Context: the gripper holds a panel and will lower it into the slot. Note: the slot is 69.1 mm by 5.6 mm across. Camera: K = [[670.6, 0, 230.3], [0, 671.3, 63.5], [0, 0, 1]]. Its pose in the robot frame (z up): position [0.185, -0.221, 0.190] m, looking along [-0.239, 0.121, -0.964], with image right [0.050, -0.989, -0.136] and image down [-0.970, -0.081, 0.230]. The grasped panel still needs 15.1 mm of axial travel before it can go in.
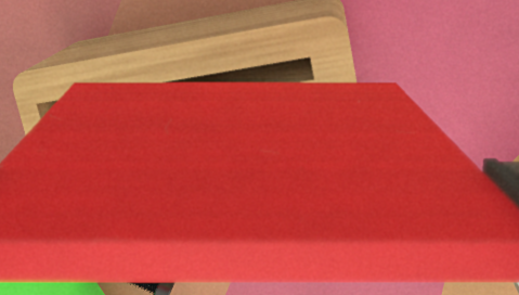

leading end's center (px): [235, 93]
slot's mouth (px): [170, 92]
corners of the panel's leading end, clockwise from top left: [74, 82], [395, 82], [394, 105], [75, 105]
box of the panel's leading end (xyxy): [74, 82, 395, 105]
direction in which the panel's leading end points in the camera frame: [0.00, -0.22, 0.98]
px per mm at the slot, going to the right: 4.1
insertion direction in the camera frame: [0.14, -0.23, 0.96]
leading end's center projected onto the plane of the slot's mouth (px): [243, 76]
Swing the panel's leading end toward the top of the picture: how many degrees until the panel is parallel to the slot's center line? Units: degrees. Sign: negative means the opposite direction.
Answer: 1
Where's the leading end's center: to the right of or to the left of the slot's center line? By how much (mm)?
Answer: right, 18 mm
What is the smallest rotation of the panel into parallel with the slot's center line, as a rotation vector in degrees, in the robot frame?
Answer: [-8, -1, 0]
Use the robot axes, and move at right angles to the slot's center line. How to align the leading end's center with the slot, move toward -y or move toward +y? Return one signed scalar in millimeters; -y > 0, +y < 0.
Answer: -17
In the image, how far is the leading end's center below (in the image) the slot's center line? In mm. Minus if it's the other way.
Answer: -5
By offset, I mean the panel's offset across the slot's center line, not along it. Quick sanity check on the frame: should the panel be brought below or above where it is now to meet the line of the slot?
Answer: Below
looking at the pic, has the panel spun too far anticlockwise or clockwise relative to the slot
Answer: clockwise
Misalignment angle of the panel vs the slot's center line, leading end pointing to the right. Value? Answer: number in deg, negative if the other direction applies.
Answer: -8
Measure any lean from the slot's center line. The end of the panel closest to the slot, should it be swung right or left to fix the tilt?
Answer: It should be swung right.
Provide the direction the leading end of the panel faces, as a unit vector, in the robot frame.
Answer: [-0.02, 0.14, -0.99]
